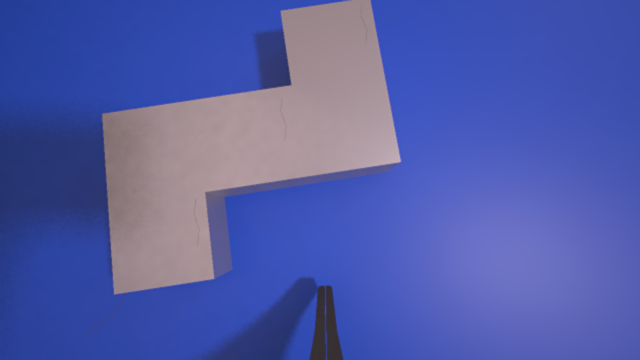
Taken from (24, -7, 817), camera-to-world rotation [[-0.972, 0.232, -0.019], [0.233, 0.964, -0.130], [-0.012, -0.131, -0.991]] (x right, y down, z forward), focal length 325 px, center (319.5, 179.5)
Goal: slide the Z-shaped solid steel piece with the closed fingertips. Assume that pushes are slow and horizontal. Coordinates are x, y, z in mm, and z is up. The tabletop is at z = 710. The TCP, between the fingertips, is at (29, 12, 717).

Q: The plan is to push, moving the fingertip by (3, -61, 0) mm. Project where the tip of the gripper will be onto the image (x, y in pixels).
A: (271, 101)

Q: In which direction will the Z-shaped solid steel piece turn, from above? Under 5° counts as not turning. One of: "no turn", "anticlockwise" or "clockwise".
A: anticlockwise

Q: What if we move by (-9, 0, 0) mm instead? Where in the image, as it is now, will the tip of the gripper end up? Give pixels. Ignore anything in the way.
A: (353, 282)
